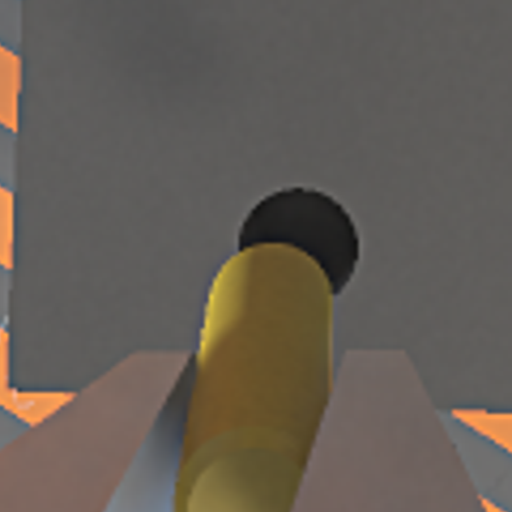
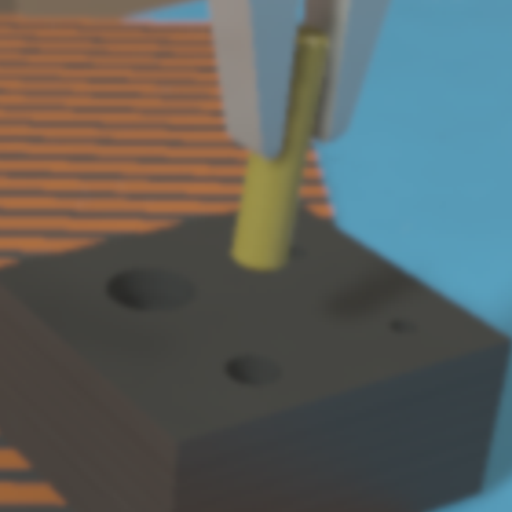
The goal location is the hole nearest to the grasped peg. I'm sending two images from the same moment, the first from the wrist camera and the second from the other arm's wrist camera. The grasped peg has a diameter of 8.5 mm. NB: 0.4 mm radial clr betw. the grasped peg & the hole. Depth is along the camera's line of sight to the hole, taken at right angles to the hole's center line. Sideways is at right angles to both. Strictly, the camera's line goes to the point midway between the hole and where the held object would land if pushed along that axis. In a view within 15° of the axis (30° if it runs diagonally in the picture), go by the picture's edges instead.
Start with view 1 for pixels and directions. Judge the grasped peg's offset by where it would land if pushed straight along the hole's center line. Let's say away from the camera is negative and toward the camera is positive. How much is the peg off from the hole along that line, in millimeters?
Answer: +2 mm

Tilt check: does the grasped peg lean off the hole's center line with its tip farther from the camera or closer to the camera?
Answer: Farther

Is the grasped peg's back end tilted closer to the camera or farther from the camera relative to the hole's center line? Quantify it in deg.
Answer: Closer, 3 deg

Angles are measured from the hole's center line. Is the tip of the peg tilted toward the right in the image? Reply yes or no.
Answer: no

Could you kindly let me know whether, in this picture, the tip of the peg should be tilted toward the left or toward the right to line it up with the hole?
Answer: The tip should be tilted toward the right.
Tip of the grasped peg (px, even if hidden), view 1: (271, 300)
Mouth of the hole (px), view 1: (298, 248)
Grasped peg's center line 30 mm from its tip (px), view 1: (255, 468)
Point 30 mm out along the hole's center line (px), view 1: (239, 389)
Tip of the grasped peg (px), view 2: (258, 262)
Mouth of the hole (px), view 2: (253, 370)
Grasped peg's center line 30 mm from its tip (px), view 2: (293, 70)
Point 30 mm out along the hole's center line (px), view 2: (270, 196)
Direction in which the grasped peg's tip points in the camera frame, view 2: [-0.12, 0.83, 0.54]
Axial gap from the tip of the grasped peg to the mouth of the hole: 18 mm
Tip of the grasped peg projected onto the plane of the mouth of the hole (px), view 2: (248, 364)
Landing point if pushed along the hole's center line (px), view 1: (303, 224)

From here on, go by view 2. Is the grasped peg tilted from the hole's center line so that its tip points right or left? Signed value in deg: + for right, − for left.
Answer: -4
